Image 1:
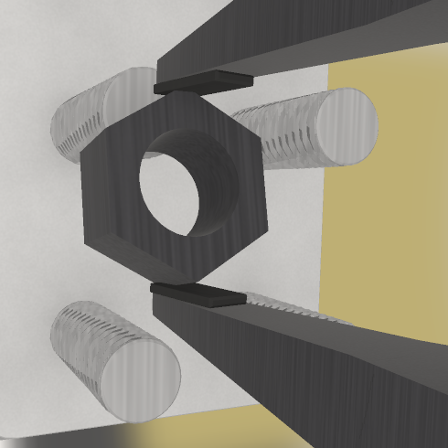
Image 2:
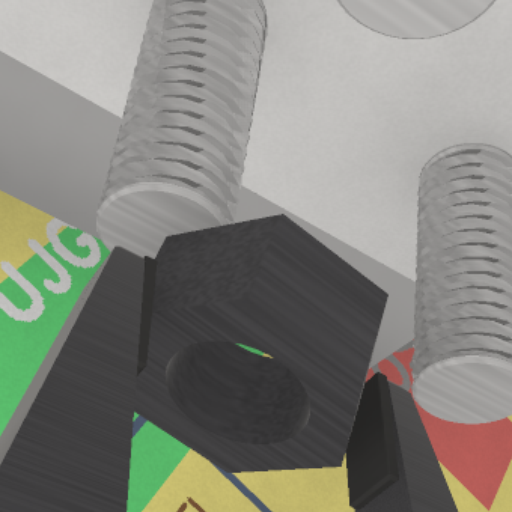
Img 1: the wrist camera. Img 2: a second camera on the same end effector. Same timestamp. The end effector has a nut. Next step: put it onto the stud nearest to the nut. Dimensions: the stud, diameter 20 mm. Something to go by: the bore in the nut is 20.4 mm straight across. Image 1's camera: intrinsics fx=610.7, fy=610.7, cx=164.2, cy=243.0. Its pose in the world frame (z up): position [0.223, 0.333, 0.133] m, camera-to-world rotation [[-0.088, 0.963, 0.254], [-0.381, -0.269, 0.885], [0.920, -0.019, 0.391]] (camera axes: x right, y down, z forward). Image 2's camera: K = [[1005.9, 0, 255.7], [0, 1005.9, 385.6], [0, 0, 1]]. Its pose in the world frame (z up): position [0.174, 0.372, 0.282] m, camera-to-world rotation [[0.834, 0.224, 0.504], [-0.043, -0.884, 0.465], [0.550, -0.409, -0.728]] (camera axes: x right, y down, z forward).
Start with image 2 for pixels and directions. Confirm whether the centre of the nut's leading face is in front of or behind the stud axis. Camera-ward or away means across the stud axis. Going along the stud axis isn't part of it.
behind
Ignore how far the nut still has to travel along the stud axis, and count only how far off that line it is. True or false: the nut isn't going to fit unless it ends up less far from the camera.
True
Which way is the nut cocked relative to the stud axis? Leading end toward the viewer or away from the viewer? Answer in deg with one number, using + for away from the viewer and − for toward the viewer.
6
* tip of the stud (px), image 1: (146, 112)
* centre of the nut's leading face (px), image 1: (155, 199)
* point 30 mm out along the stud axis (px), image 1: (211, 92)
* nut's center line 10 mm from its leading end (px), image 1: (175, 189)
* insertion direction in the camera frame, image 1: [-0.39, -0.09, 0.92]
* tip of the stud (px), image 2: (163, 236)
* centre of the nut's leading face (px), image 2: (270, 309)
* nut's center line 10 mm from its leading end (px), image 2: (251, 358)
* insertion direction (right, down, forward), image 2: [0.11, -0.83, 0.55]
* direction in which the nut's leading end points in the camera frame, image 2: [0.27, -0.73, 0.63]
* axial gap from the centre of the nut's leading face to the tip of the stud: 4 mm
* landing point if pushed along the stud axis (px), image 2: (272, 289)
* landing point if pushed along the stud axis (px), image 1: (148, 198)
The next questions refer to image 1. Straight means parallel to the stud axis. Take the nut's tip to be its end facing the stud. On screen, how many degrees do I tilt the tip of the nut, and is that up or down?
12°, up
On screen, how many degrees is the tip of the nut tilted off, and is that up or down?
12°, down
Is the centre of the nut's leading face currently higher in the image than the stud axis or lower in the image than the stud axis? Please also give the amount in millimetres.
lower, 18 mm
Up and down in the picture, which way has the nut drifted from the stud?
Down
